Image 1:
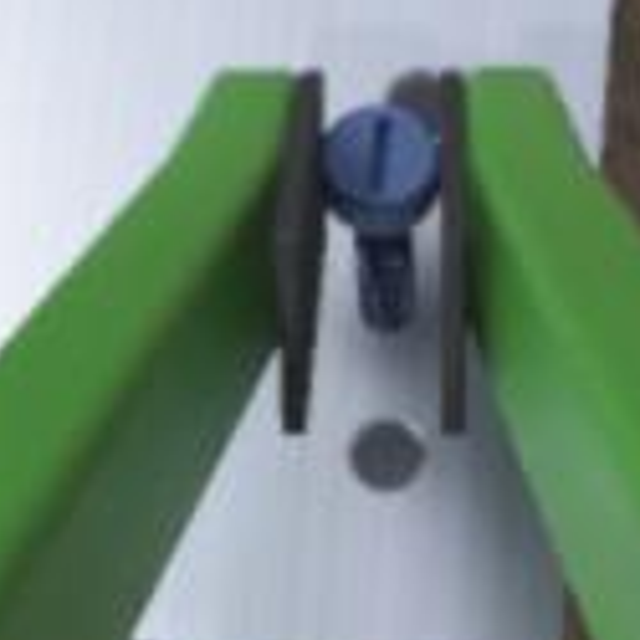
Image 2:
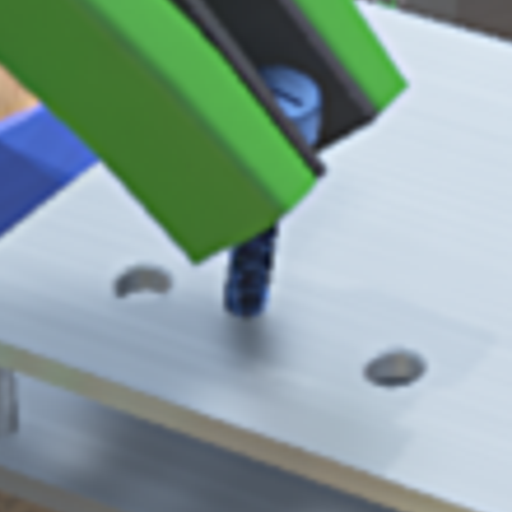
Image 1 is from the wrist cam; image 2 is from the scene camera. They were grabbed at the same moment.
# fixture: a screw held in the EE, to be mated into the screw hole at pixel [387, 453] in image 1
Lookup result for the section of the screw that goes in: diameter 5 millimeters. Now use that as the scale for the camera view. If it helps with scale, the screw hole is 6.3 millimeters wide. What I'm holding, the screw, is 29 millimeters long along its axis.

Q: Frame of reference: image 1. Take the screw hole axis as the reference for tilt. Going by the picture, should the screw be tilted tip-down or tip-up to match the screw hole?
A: tip-up

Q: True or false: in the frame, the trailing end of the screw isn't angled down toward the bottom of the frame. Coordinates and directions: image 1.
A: True

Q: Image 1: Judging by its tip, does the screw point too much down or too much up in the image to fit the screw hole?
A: down

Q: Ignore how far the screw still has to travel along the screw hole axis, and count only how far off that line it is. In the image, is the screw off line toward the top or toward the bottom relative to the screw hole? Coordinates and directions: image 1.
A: Toward the top

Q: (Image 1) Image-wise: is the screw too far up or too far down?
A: Too far up

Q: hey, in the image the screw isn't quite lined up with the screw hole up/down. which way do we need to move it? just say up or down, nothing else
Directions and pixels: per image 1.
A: down
